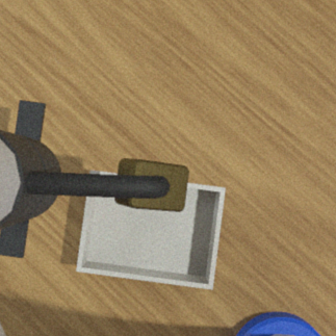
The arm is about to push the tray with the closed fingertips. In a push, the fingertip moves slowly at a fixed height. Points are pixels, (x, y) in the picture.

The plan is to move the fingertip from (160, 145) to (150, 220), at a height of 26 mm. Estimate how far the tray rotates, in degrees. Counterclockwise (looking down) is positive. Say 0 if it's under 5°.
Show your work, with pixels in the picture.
In the picture, it goes mostly down.
The center of mass is at (151, 226).
The push's line passes through the center of mass.
Pushing down, through the center of mass, slides it with almost no turn.
Answer: 0
